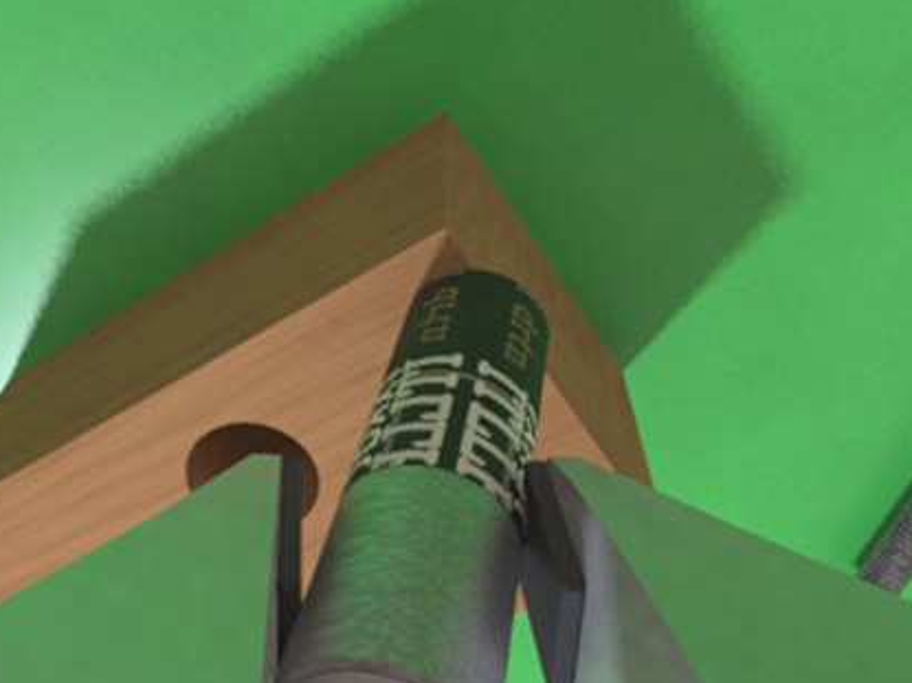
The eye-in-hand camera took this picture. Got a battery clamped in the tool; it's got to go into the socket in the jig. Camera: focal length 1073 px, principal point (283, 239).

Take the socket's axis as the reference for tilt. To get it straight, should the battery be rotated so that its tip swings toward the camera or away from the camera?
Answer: Away from the camera
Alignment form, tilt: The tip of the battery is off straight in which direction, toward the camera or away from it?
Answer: The tip is off straight by 3° toward the camera.
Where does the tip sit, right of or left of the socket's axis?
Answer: right
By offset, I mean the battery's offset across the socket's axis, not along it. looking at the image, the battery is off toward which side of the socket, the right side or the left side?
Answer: the right side
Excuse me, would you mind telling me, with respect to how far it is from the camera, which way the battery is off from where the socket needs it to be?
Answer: Too near the camera
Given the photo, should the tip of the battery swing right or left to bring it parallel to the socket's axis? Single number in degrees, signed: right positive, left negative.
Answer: -8
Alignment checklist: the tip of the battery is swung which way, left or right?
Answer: right
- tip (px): (476, 329)
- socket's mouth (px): (252, 479)
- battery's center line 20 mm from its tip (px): (447, 450)
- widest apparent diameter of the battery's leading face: 144 px
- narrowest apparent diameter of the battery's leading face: 120 px
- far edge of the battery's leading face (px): (465, 387)
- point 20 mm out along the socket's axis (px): (217, 608)
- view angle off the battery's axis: 32 degrees
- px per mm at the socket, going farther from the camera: 7.1
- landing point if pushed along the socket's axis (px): (476, 324)
